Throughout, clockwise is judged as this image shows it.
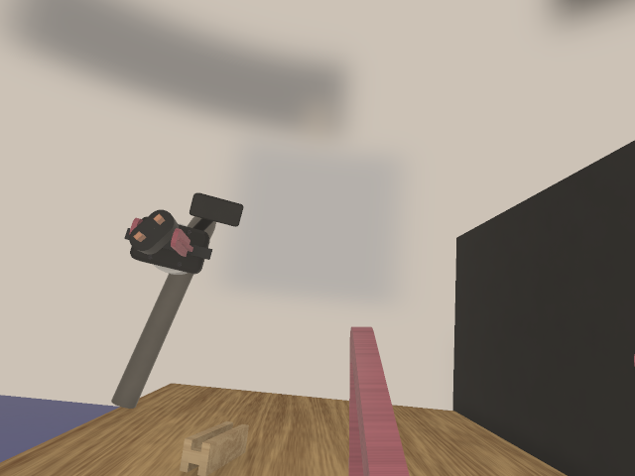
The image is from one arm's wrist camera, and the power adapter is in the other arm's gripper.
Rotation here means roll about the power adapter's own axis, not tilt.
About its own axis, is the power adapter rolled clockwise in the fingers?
yes
